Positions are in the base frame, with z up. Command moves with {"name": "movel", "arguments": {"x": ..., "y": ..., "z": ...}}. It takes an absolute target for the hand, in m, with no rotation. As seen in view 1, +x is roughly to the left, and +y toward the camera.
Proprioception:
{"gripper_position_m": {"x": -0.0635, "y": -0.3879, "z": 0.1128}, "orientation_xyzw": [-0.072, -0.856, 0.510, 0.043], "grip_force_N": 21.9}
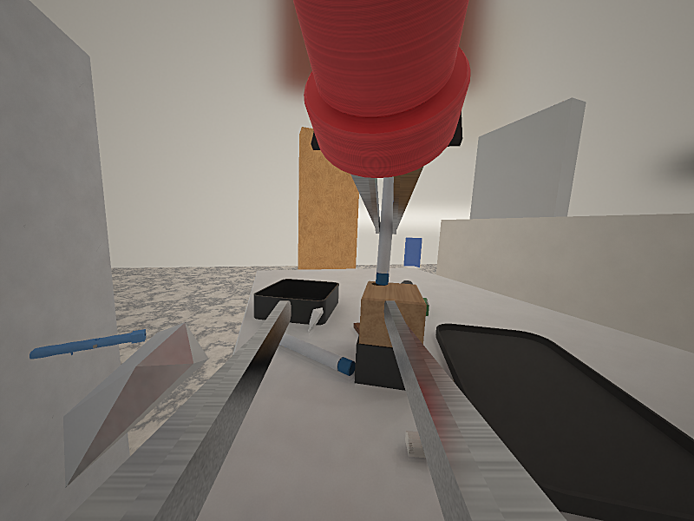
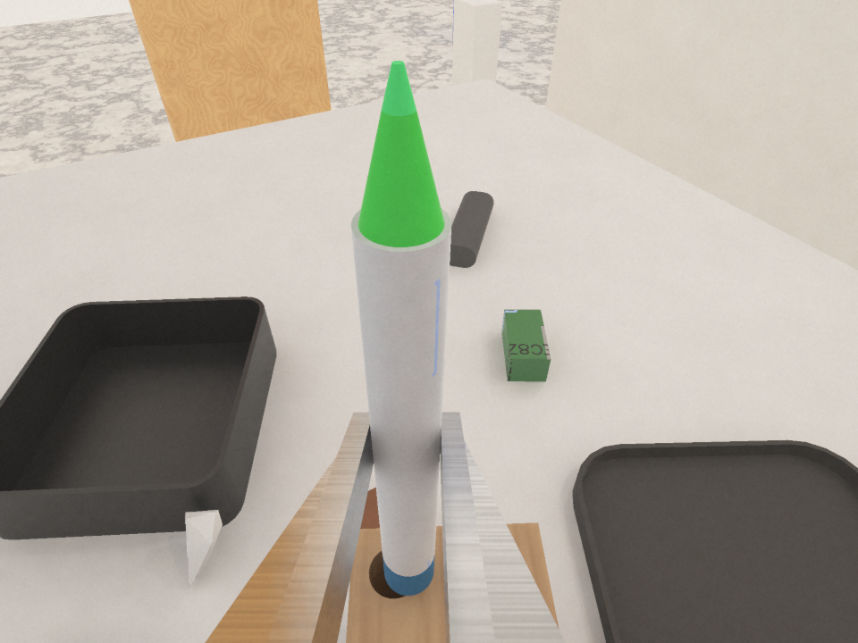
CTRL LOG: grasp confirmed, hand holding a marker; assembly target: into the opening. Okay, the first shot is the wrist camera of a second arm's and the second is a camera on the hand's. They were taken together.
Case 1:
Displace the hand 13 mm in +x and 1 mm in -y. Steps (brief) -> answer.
Now at {"x": -0.0635, "y": -0.3879, "z": 0.1128}
Move by {"x": 0.0130, "y": -0.0010, "z": 0.0000}
x: -0.0635 + 0.0130 = -0.0505
y: -0.3879 - 0.0010 = -0.3889
z: 0.1128 + 0.0000 = 0.1128
Answer: {"name": "movel", "arguments": {"x": -0.0505, "y": -0.3889, "z": 0.1128}}
